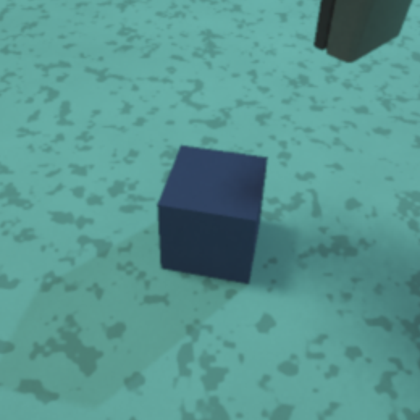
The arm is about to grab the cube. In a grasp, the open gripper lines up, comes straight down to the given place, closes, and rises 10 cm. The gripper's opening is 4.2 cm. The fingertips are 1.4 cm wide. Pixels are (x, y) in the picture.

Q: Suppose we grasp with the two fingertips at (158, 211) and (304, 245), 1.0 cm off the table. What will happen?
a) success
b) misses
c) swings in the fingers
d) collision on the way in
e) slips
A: a
